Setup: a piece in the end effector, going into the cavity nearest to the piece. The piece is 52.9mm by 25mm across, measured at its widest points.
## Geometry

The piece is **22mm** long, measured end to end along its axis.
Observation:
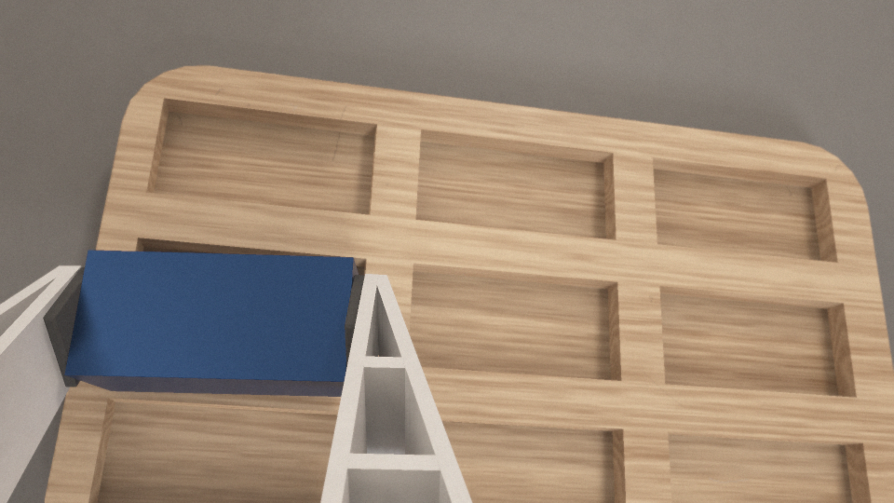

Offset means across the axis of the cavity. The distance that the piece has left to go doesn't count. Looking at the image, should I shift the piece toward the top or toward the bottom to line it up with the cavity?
Shift it toward the top of the image.
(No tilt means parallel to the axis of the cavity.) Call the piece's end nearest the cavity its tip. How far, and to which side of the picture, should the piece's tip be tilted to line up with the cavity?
9° to the left
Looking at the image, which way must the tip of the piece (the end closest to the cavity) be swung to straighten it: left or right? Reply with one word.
left
